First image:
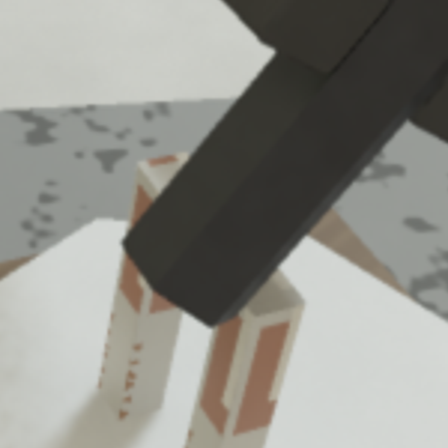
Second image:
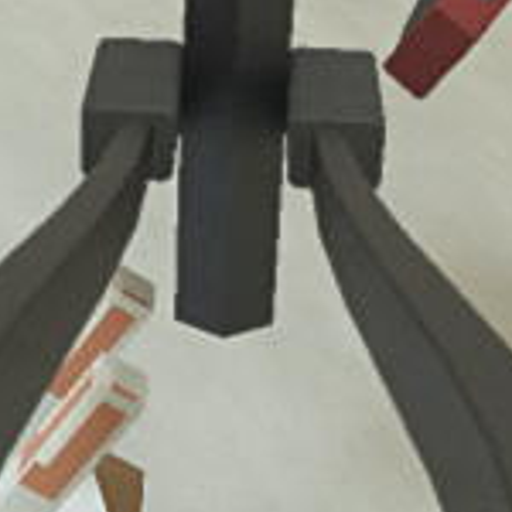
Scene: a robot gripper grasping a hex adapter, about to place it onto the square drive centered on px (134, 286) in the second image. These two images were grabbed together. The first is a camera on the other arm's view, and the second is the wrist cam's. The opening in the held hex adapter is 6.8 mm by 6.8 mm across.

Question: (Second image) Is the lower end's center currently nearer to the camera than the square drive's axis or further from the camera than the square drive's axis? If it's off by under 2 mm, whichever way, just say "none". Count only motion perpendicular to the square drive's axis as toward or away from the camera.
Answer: further

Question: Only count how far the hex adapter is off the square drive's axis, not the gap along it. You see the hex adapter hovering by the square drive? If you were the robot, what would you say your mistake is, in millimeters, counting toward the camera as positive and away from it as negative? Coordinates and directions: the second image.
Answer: -3.4 mm

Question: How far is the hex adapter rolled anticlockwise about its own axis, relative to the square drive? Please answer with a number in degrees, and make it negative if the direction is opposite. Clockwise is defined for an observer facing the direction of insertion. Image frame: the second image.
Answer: -1

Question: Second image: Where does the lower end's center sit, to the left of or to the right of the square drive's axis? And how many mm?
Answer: right, 10.5 mm

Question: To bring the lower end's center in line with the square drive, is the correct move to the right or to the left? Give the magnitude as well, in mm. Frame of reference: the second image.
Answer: left, 10.5 mm

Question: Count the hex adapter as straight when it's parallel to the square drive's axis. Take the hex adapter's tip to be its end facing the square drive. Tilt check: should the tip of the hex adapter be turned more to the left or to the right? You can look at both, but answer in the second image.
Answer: left

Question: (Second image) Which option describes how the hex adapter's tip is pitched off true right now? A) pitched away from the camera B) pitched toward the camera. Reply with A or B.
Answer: A
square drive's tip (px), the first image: (265, 289)
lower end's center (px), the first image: (175, 282)
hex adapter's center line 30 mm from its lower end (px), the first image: (376, 45)
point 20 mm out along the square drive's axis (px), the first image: (305, 135)
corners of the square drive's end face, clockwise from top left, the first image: (223, 276), (275, 263), (308, 303), (254, 317)
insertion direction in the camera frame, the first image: [-0.07, 0.77, 0.63]
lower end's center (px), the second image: (224, 308)
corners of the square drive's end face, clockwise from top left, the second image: (114, 259), (156, 284), (153, 312), (111, 287)
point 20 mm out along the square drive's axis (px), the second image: (227, 172)
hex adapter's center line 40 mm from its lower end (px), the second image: (238, 13)
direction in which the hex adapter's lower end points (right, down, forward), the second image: [-0.08, 0.89, 0.45]
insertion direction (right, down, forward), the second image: [-0.62, 0.72, 0.32]
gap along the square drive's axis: 4.0 mm
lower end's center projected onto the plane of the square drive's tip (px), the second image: (206, 329)
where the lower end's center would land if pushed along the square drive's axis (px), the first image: (169, 311)

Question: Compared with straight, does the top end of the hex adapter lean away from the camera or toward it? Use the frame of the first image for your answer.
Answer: away
